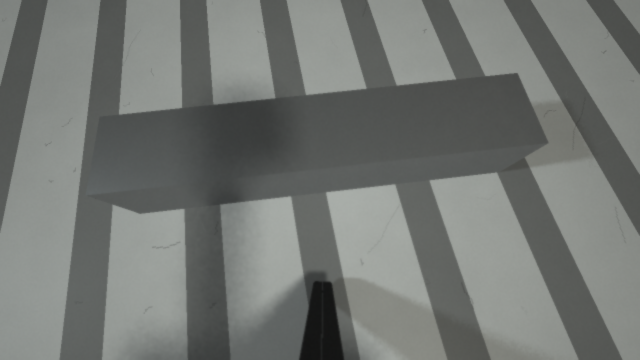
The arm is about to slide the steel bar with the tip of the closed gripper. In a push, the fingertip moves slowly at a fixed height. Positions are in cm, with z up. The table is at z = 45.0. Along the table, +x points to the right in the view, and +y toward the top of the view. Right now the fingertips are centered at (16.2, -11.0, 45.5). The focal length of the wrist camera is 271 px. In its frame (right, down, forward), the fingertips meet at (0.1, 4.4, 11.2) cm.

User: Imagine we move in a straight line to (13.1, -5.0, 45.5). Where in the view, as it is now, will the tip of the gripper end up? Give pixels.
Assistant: (259, 156)

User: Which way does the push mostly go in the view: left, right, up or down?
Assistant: up

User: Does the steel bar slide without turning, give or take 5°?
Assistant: No.
